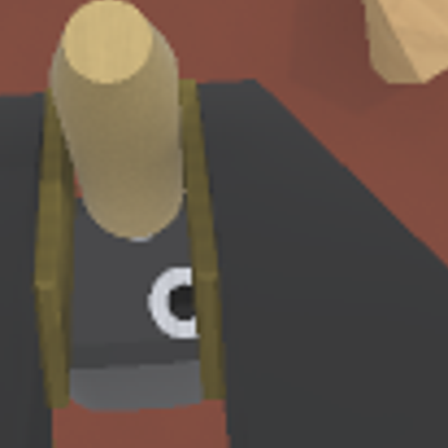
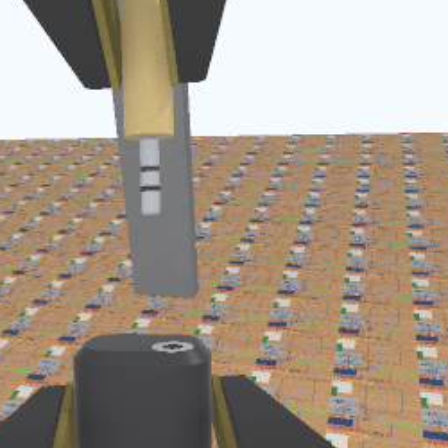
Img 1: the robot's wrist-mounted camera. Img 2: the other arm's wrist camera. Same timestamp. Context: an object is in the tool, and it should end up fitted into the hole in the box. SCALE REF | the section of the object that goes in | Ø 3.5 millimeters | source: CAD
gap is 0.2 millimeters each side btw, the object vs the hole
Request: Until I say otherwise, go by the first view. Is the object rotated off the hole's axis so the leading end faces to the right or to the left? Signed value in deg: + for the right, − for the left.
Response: +1
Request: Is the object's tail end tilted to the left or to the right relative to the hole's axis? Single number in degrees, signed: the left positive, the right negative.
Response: +1
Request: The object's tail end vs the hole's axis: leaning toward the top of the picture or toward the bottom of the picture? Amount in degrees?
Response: up, 2°
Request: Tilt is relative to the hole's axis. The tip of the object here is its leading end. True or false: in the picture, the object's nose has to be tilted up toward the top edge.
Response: True
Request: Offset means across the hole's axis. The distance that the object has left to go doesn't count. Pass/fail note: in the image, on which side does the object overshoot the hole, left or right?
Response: Left
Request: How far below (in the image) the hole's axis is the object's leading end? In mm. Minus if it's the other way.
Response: -3.5
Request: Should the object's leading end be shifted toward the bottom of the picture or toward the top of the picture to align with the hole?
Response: down
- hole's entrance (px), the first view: (184, 302)
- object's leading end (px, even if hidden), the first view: (139, 224)
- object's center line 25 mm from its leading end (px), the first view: (126, 151)
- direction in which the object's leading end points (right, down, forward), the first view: [0.08, 0.45, 0.89]
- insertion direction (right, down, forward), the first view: [0.07, 0.42, 0.90]
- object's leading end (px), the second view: (151, 214)
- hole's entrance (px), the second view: (172, 346)
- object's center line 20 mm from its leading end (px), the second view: (148, 102)
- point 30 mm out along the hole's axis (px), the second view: (169, 181)
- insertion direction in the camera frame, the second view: [0.03, 0.99, 0.17]
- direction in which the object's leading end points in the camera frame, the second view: [0.03, 0.99, 0.13]
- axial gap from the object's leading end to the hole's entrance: 24.2 mm
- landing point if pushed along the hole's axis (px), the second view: (154, 341)
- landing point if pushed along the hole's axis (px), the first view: (146, 270)
